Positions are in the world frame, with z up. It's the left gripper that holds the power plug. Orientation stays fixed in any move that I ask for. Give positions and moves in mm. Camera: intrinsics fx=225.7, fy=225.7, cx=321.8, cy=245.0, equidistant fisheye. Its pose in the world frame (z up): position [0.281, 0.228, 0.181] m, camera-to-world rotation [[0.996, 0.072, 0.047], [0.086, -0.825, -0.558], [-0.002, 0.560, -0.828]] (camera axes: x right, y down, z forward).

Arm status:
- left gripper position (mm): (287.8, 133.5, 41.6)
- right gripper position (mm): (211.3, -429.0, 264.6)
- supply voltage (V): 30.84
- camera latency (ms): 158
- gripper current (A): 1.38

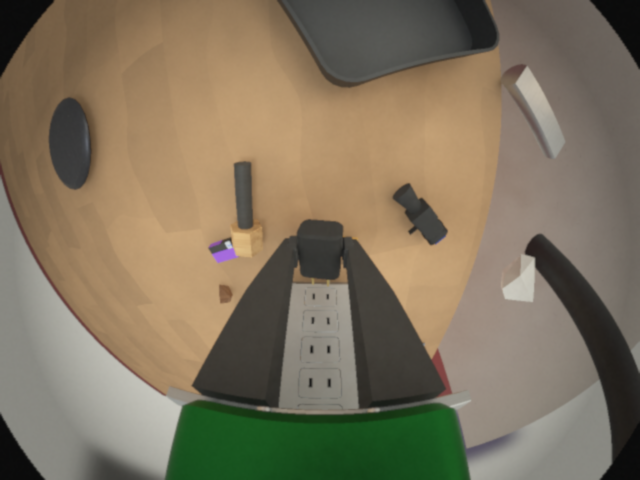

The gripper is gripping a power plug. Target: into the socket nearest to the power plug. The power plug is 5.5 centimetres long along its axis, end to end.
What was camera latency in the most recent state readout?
158 ms
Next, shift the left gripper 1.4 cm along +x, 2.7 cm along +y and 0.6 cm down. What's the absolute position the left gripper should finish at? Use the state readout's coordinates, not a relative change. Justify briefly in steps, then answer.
Now at (287.8, 133.5, 41.6)
Move by (14.0, 27.0, -6.0)
x: 287.8 + 14.0 = 301.8
y: 133.5 + 27.0 = 160.5
z: 41.6 - 6.0 = 35.6
So: (301.8, 160.5, 35.6)
